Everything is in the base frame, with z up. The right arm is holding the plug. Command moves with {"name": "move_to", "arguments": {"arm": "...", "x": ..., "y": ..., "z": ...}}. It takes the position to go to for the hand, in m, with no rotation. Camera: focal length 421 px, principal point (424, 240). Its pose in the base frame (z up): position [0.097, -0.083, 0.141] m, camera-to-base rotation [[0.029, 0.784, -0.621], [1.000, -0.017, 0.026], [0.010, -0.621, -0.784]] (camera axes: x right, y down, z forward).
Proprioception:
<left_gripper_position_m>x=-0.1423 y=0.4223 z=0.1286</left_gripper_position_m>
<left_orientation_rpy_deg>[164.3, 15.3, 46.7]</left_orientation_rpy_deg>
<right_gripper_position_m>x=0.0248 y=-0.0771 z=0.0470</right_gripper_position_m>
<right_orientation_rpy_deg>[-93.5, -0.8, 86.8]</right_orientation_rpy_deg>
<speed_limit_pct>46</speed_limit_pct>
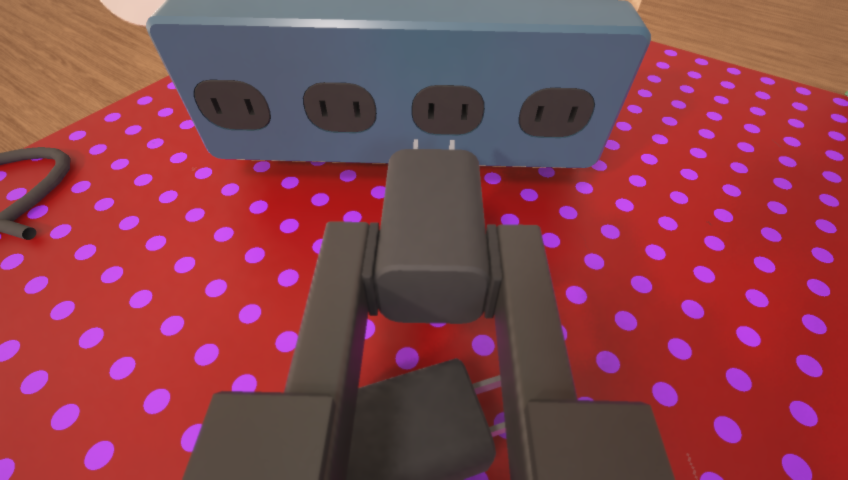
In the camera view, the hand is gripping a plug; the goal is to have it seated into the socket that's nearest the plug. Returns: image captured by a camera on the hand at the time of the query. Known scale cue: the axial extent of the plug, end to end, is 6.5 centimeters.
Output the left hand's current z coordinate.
0.1286 m
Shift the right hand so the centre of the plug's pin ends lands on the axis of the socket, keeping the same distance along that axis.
{"name": "move_to", "arguments": {"arm": "right", "x": 0.0251, "y": -0.0721, "z": 0.0489}}
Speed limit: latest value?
46%
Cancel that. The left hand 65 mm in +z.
{"name": "move_to", "arguments": {"arm": "left", "x": -0.1423, "y": 0.4223, "z": 0.1936}}
